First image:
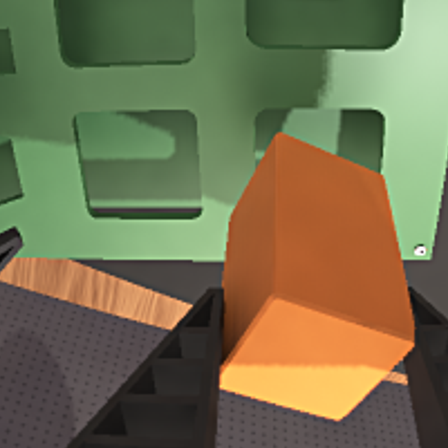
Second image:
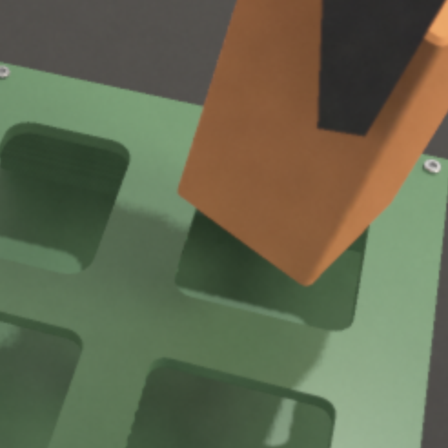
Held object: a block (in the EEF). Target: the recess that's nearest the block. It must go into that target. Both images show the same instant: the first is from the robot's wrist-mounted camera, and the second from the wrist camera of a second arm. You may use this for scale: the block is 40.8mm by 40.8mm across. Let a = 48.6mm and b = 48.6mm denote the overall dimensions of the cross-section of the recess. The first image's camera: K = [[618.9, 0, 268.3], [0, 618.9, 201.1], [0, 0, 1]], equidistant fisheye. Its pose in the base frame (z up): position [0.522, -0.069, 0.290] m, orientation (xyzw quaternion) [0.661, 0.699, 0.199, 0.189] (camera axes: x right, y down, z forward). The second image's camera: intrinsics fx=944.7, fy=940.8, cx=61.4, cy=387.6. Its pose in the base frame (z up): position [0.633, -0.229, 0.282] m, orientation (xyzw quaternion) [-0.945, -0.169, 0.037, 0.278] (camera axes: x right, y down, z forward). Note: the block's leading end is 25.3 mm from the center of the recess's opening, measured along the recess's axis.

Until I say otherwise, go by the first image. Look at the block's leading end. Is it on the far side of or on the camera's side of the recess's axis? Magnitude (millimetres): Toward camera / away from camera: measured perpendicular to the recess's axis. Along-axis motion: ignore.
2.7 mm to the camera's side

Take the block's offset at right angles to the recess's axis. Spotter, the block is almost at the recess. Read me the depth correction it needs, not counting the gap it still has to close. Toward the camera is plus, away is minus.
-2.7 mm

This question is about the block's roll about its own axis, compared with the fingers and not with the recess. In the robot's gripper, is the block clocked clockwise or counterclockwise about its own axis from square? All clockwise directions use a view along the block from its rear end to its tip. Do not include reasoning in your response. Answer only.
clockwise

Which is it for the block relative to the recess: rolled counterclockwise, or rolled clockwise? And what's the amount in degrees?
25° clockwise

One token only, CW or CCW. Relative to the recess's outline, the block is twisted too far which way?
CW

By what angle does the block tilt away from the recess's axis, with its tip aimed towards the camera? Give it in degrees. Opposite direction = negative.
5

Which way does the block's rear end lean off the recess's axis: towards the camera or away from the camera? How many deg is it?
5° away

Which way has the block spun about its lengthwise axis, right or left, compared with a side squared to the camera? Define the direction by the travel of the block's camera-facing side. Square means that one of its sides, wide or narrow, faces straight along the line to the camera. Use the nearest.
right

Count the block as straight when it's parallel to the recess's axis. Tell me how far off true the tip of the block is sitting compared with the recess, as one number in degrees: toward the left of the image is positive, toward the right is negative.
-2°

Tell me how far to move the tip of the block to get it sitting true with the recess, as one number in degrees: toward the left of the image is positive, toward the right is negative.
2°
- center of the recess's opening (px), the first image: [318, 166]
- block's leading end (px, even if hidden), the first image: [305, 197]
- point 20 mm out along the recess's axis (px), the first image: [322, 194]
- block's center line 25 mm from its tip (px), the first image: [307, 245]
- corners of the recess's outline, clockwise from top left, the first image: [254, 108], [387, 109], [375, 220], [255, 220]
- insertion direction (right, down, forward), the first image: [0.00, -0.53, 0.85]
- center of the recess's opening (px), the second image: [275, 247]
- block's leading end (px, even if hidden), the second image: [284, 197]
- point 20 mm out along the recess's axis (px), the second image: [291, 196]
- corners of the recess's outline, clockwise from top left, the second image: [207, 168], [372, 205], [351, 336], [170, 291]
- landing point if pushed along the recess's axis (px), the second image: [264, 262]
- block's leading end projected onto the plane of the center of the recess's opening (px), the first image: [302, 162]

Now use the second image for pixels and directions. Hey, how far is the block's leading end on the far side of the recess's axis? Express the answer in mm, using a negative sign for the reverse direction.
-6.5

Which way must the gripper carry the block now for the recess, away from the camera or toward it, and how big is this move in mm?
Away from the camera, 6.5 mm.
